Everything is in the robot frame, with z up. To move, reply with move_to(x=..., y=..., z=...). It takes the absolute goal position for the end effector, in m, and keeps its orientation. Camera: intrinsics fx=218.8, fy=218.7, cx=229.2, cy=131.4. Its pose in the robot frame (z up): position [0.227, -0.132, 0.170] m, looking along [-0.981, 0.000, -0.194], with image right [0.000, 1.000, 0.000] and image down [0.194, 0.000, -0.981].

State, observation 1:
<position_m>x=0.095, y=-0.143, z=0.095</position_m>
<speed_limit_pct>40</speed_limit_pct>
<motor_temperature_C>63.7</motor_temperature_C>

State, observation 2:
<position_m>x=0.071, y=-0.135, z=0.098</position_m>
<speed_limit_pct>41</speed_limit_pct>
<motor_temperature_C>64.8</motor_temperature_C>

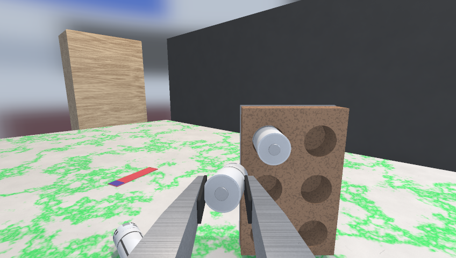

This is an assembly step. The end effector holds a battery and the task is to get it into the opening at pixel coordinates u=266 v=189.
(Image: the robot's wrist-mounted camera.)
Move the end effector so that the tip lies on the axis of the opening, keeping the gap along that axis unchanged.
move_to(x=0.071, y=-0.104, z=0.084)
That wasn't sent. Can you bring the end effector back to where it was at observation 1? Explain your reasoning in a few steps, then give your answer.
Now at x=0.071, y=-0.135, z=0.098
Move by x=0.024, y=-0.008, z=-0.003
x: 0.071 + 0.024 = 0.095
y: -0.135 - 0.008 = -0.143
z: 0.098 - 0.003 = 0.095
Final answer: move_to(x=0.095, y=-0.143, z=0.095)
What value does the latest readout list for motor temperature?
64.8 C
